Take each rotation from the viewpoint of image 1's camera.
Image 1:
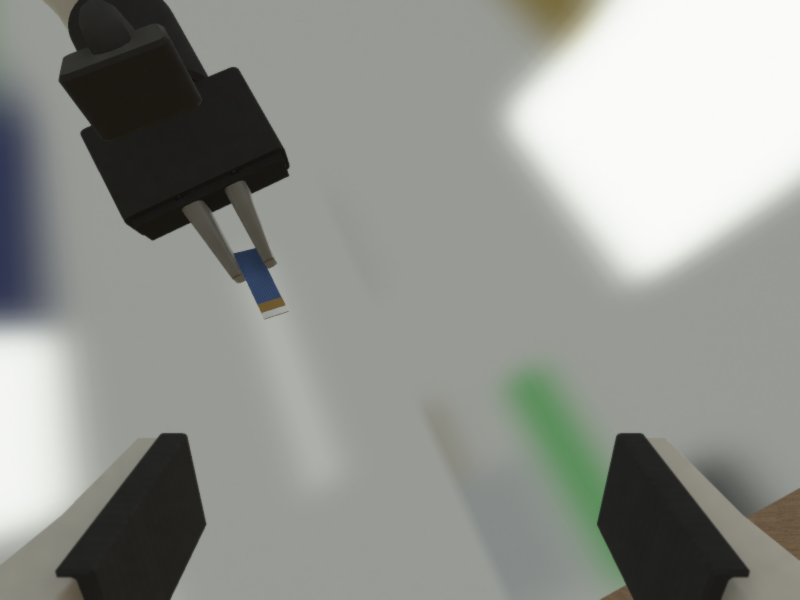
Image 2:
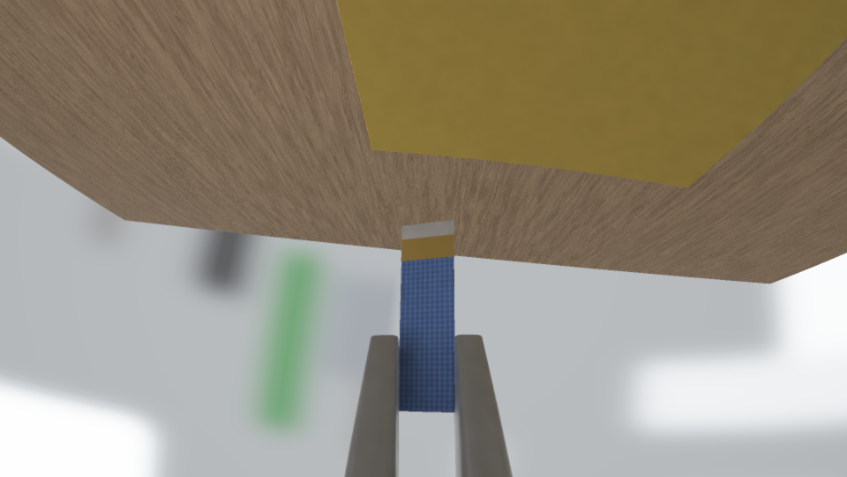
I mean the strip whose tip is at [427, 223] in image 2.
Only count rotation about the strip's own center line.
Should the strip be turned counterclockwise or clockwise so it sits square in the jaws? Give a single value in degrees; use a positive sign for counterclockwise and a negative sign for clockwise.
20
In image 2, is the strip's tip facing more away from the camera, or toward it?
Away
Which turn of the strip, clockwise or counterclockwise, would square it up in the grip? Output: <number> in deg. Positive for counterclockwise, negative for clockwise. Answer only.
20
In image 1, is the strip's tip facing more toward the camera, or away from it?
Toward
